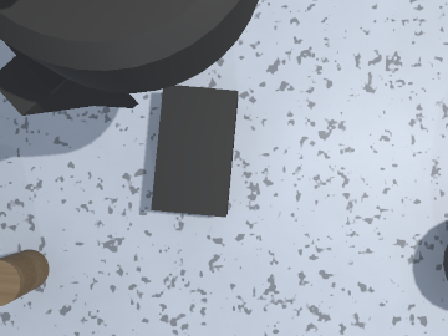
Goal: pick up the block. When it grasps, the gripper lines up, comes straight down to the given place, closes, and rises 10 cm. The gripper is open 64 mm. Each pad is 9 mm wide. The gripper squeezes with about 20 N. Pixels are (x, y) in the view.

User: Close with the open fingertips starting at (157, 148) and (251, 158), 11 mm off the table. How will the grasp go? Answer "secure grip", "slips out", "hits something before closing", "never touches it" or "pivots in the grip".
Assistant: secure grip
